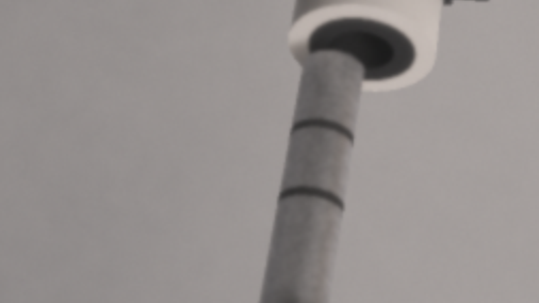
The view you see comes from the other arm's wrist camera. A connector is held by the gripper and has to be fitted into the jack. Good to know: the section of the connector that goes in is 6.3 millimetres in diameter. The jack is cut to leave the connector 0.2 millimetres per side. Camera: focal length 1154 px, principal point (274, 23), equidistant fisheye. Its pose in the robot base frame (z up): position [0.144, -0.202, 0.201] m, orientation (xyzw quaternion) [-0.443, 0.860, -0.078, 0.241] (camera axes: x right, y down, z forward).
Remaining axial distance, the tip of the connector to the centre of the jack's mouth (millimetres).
1.3 mm
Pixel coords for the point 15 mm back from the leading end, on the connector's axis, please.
(313, 188)
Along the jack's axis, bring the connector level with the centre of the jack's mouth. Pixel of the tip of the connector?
(336, 50)
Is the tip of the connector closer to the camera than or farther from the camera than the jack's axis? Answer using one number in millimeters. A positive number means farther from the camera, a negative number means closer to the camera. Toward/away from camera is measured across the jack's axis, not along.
0.9
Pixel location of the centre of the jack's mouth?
(361, 50)
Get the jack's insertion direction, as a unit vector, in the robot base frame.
[0.78, -0.56, -0.28]
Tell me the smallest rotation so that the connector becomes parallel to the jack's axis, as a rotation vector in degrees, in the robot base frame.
[0, 0, 0]
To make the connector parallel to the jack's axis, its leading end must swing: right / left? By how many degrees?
0 degrees
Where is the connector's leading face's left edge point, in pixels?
(313, 57)
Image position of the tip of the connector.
(334, 61)
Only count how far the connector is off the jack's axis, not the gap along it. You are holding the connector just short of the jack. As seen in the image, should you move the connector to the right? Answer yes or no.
Yes
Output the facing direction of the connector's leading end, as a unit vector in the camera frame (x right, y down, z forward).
[0.16, -0.80, 0.58]
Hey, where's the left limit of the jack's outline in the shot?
(329, 45)
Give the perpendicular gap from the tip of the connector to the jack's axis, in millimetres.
2.7
